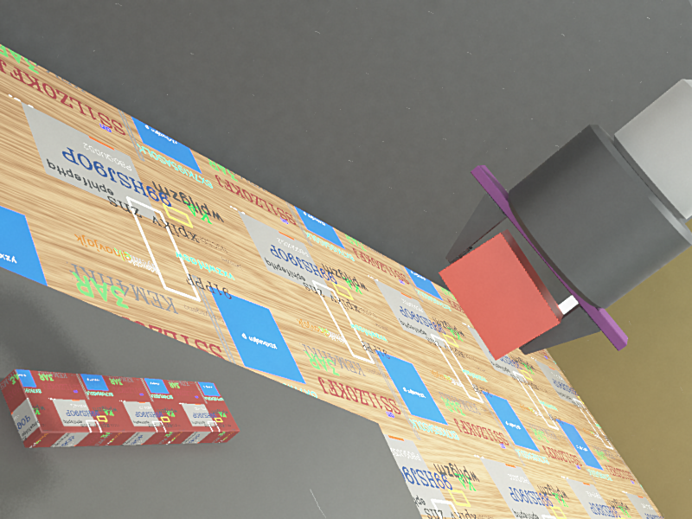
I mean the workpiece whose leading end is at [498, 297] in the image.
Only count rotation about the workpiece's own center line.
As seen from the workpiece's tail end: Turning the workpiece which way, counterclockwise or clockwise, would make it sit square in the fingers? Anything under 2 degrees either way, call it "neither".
clockwise
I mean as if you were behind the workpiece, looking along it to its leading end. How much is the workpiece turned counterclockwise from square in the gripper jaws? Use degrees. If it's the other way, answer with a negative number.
6
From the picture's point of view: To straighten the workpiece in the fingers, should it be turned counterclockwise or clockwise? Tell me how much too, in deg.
counterclockwise, 6 degrees
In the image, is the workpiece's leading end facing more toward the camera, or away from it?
toward
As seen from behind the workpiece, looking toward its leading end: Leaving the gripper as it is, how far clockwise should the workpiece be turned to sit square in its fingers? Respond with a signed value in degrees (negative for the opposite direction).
6
